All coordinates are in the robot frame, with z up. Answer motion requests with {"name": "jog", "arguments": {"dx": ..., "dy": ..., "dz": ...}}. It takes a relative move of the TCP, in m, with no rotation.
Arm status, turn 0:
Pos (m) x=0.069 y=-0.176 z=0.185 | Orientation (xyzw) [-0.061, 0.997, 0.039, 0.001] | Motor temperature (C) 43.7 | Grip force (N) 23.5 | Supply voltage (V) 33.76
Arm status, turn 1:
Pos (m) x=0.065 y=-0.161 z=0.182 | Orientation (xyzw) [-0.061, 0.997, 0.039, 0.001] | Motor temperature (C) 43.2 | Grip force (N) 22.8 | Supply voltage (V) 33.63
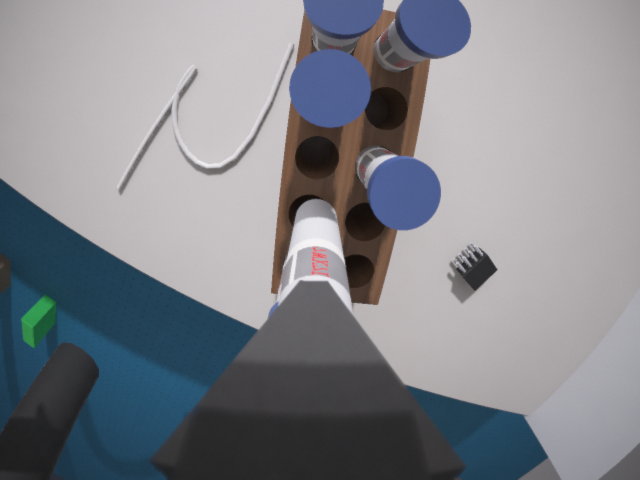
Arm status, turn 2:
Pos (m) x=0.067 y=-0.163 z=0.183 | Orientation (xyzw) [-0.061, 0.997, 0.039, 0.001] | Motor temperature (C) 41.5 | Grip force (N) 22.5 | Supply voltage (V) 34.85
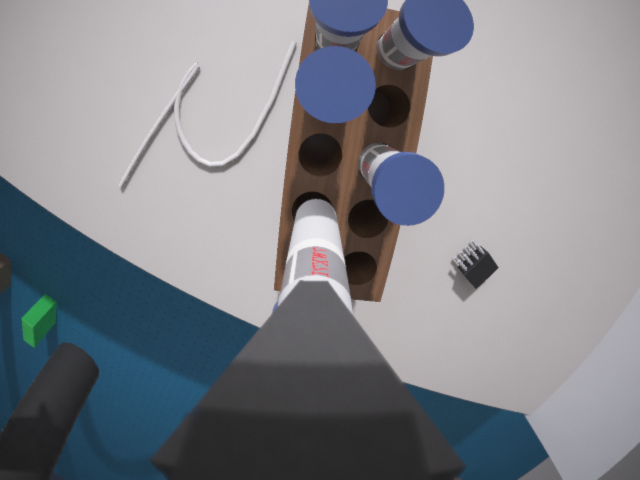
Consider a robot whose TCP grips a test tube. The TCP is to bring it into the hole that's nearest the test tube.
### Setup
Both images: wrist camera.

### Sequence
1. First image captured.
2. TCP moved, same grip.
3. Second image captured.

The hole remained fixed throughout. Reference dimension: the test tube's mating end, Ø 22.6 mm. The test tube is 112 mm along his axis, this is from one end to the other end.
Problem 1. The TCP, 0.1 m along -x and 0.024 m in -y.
{"name": "jog", "arguments": {"dx": -0.100, "dy": -0.024, "dz": 0.000}}
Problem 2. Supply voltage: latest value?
34.85 V
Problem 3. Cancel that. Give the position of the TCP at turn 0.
x=0.069 y=-0.176 z=0.185
